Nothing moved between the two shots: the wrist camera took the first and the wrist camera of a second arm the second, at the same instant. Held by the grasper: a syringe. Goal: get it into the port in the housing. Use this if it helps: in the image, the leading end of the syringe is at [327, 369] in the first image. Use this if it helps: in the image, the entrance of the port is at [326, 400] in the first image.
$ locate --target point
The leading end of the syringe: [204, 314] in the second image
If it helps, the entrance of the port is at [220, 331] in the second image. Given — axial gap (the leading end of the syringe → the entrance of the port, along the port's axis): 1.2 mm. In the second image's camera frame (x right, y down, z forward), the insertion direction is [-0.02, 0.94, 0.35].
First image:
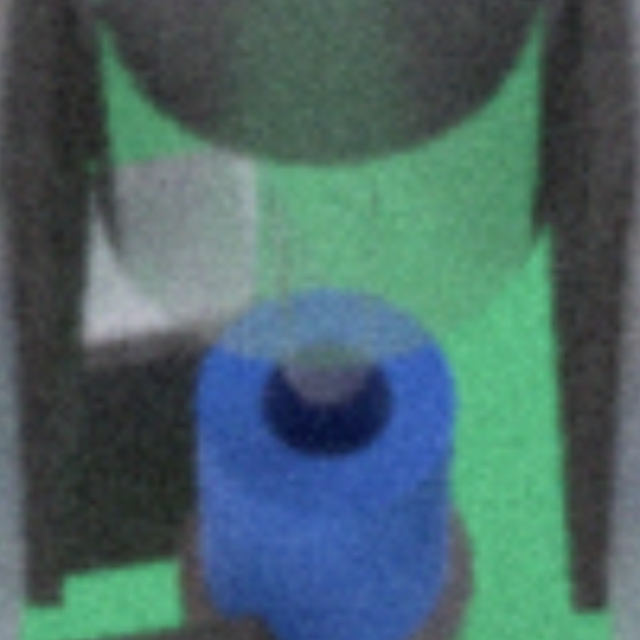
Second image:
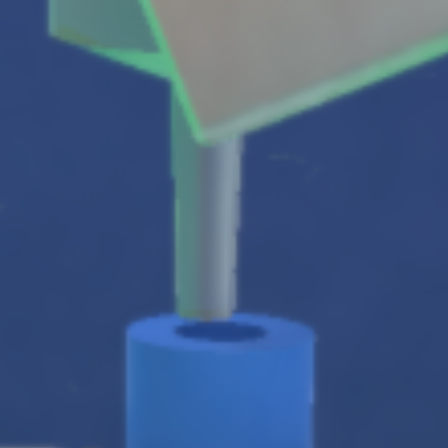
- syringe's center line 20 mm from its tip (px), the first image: [322, 156]
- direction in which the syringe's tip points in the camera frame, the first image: [0.02, 0.50, 0.87]
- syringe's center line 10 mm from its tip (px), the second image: [207, 170]
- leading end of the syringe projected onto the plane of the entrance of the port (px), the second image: [204, 331]
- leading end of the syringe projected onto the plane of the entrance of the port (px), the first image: [327, 380]
